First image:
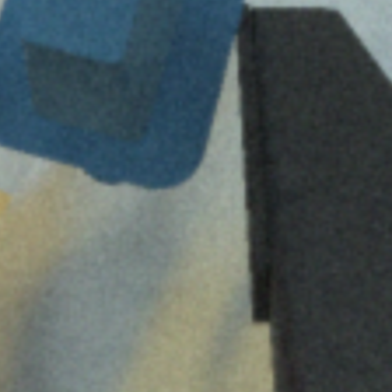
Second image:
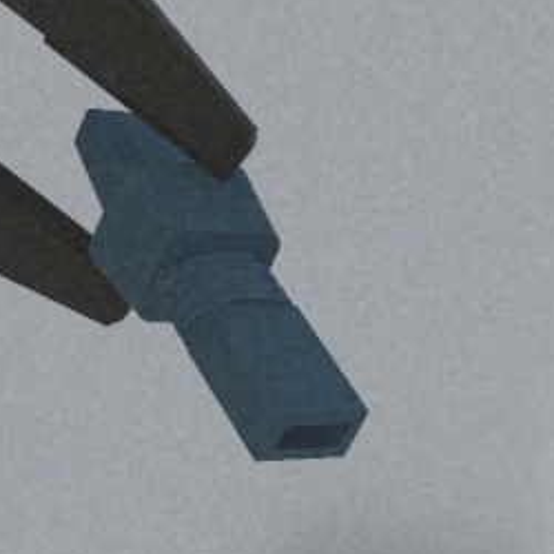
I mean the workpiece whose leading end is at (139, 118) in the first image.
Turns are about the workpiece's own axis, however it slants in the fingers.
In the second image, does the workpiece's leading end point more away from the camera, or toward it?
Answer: toward

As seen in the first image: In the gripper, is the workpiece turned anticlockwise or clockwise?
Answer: clockwise

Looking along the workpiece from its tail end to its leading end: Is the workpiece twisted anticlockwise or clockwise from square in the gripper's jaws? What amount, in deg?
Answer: clockwise, 15°
